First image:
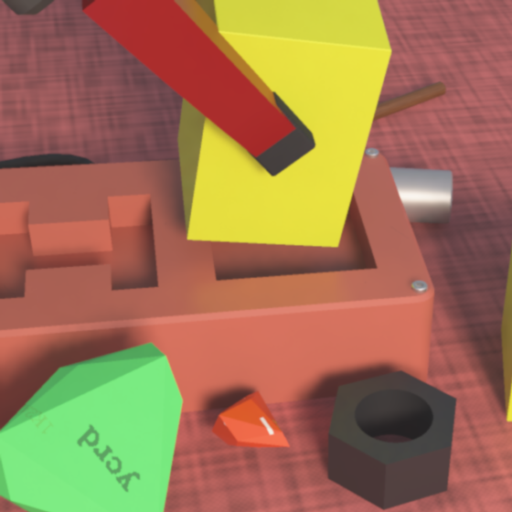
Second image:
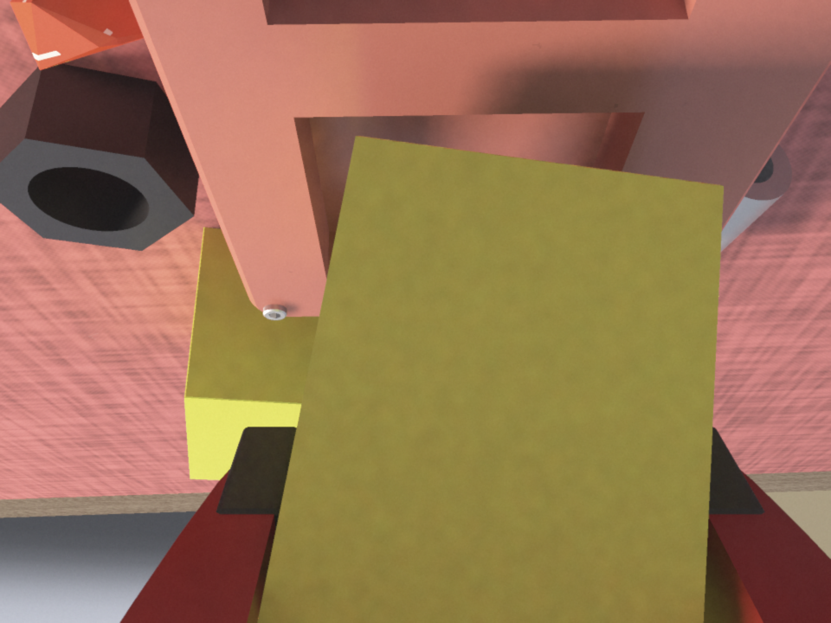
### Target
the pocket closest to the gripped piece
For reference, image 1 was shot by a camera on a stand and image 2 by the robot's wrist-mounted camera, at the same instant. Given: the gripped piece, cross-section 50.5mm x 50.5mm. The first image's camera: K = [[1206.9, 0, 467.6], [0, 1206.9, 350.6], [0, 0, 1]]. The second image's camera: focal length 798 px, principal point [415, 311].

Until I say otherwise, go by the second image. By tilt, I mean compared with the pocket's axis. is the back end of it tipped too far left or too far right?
left
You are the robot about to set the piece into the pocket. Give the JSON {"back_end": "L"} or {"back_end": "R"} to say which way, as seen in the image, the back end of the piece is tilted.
{"back_end": "L"}
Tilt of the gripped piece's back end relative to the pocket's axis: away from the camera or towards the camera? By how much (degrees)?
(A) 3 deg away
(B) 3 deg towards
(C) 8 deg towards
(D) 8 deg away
D
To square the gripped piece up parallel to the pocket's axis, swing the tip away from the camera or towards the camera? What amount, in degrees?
Away, 8 deg
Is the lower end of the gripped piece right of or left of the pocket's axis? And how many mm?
Right, 9.5 mm
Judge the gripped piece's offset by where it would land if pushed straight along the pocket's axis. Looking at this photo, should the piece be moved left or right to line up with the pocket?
It should be moved left.
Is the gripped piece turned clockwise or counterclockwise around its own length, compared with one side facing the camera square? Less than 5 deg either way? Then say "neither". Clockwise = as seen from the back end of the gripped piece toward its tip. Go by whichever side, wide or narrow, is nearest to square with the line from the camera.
neither
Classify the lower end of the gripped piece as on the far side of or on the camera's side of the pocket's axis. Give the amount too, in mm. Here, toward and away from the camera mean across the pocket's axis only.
Camera's side, 8.6 mm
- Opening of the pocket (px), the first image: [287, 229]
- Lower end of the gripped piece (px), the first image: [256, 192]
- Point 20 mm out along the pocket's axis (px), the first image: [286, 180]
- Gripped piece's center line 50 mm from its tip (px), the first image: [279, 76]
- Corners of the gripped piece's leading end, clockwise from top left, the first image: [177, 139], [317, 150], [337, 247], [187, 240]
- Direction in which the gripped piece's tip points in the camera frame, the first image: [-0.27, 0.65, 0.71]
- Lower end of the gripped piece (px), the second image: [516, 231]
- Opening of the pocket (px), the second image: [460, 212]
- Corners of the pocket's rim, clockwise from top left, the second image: [293, 117], [645, 112], [579, 279], [327, 283]
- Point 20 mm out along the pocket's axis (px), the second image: [465, 309]
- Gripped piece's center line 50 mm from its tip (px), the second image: [477, 539]
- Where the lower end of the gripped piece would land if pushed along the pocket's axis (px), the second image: [512, 180]
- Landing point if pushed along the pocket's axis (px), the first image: [257, 217]
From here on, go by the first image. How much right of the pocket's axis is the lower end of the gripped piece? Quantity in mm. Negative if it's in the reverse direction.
-10.5
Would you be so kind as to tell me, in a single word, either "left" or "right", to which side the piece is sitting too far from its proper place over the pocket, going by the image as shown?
left
